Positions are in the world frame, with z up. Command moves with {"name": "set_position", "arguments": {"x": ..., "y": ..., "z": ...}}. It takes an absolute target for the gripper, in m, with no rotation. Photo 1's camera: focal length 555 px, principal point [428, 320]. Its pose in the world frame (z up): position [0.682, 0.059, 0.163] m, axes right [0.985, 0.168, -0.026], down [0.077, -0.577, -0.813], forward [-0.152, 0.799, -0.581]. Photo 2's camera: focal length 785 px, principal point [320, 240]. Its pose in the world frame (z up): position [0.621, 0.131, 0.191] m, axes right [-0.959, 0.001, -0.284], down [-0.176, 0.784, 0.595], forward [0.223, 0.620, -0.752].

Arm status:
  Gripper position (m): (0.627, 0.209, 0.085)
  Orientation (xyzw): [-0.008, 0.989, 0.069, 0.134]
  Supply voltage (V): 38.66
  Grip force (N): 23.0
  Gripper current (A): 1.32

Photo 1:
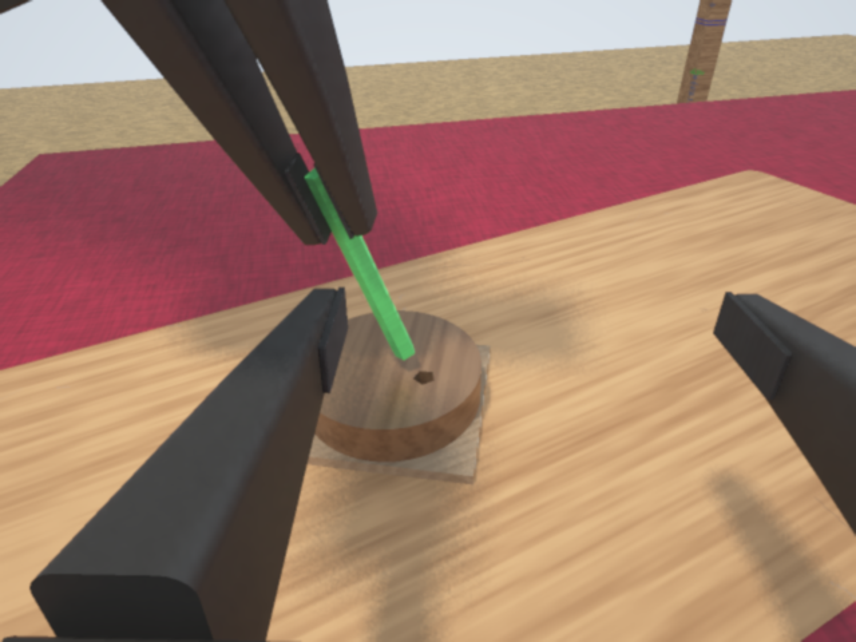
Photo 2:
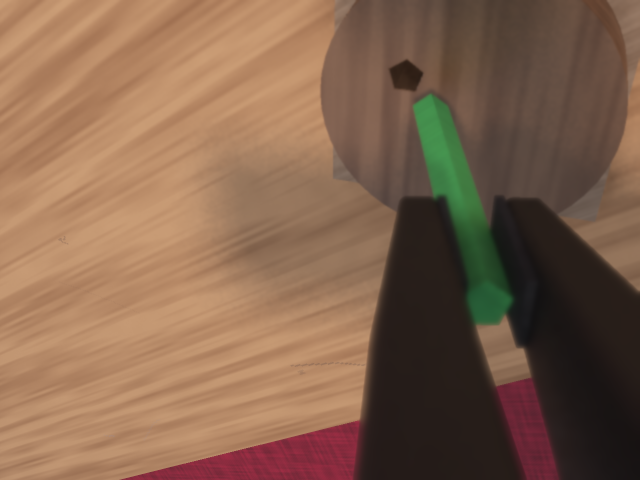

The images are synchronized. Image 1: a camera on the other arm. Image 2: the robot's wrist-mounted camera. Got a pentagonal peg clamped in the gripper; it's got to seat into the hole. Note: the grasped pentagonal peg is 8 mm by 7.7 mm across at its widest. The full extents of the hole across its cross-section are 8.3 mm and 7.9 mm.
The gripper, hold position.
{"name": "set_position", "arguments": {"x": 0.627, "y": 0.209, "z": 0.085}}
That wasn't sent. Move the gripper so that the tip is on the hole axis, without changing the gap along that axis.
{"name": "set_position", "arguments": {"x": 0.635, "y": 0.205, "z": 0.085}}
